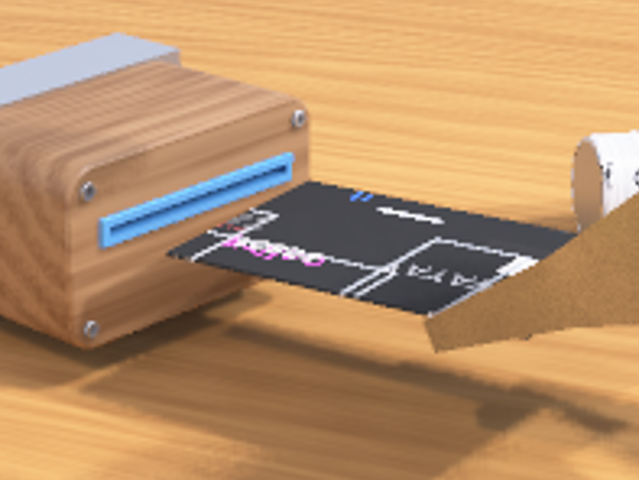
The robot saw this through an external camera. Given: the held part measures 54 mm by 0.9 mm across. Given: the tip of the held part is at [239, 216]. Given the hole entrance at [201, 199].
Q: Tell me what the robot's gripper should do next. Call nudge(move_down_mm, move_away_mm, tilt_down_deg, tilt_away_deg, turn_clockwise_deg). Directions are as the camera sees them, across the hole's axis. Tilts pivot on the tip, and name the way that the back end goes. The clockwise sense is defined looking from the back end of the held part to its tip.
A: nudge(-0.9, -1.0, 5, -8, 0)
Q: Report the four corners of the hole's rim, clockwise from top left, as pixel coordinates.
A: [109, 227], [287, 163], [287, 173], [110, 238]
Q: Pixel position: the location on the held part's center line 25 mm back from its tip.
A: [335, 237]
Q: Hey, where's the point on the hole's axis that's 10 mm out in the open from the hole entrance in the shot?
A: [233, 210]
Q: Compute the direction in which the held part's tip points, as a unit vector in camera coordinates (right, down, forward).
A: [-0.74, -0.26, 0.62]
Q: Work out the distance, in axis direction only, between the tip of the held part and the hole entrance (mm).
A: 11.5
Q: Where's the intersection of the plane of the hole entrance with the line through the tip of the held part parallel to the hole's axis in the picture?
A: [202, 204]
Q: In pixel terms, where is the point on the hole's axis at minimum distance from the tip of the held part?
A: [238, 211]
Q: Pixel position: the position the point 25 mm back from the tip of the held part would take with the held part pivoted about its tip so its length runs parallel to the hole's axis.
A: [324, 243]
